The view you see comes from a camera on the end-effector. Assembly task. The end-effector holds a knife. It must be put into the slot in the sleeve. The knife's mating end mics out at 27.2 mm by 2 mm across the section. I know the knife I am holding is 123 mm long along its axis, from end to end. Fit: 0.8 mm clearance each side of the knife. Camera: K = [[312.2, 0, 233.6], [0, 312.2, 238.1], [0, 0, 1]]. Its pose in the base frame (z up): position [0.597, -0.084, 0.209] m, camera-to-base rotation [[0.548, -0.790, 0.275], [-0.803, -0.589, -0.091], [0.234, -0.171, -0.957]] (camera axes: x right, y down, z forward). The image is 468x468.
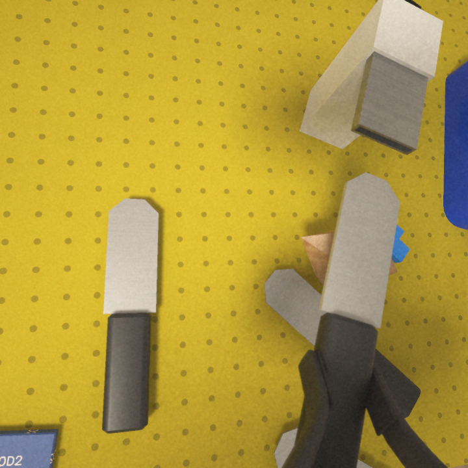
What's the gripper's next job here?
It's lined up and straight, so push it straight in.
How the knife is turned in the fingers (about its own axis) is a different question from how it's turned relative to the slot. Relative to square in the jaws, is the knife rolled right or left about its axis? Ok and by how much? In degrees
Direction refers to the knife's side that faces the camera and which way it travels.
0°
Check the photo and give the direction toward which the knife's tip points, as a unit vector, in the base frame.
[0.95, 0.31, 0.00]
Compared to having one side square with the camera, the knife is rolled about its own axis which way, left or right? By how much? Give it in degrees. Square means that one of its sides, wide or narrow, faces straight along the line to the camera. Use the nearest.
right, 33°
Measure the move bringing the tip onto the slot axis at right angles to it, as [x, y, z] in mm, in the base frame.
[0.1, -0.3, 0.3]
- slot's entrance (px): (383, 140)
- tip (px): (375, 176)
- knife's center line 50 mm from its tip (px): (356, 284)
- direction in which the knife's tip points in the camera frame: [0.27, -0.93, 0.24]
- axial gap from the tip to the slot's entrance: 19.4 mm
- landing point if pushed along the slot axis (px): (382, 140)
